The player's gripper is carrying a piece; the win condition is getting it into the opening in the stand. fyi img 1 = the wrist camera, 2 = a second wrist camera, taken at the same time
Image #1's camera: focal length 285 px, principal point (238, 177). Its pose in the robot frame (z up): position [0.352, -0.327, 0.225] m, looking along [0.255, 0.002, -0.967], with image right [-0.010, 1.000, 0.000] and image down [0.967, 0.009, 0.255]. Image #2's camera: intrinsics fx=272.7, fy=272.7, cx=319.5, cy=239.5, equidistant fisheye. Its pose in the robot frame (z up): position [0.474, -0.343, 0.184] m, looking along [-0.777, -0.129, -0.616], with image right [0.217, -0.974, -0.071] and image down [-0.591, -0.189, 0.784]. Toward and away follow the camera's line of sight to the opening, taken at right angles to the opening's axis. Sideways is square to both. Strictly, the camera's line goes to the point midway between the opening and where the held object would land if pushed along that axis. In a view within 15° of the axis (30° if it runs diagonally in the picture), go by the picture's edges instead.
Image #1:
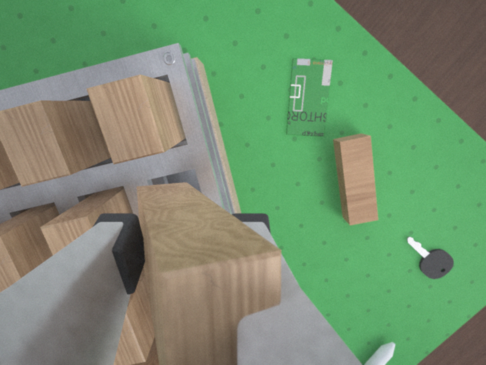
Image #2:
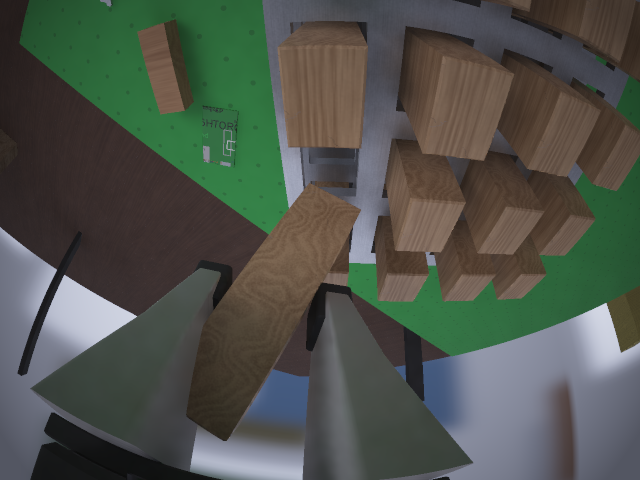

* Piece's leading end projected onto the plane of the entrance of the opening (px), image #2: (330, 175)
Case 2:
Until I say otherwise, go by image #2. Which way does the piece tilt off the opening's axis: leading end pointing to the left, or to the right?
Right
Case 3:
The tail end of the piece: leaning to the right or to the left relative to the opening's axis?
Left
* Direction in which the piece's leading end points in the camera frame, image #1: [-0.37, -0.13, 0.92]
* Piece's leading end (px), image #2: (327, 218)
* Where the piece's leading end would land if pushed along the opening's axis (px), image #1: (177, 197)
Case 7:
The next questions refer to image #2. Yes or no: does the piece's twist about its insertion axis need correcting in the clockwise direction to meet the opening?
No
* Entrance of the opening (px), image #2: (329, 167)
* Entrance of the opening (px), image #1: (180, 204)
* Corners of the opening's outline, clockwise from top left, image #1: (146, 180), (194, 168), (211, 228), (166, 238)
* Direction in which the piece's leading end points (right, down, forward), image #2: [0.45, -0.72, 0.53]
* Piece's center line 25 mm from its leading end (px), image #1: (173, 236)
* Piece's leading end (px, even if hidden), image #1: (164, 217)
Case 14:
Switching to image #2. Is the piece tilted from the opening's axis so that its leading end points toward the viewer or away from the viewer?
Toward
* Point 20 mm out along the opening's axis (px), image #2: (327, 199)
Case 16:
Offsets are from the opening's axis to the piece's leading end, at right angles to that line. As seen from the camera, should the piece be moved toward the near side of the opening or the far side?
near
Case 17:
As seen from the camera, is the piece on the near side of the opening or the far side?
far
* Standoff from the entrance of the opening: 26 mm
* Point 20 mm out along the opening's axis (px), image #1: (171, 220)
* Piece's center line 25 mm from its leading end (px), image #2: (294, 269)
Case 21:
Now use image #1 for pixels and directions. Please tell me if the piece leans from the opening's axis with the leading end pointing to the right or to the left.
Left
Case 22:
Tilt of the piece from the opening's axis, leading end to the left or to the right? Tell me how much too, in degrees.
15° left
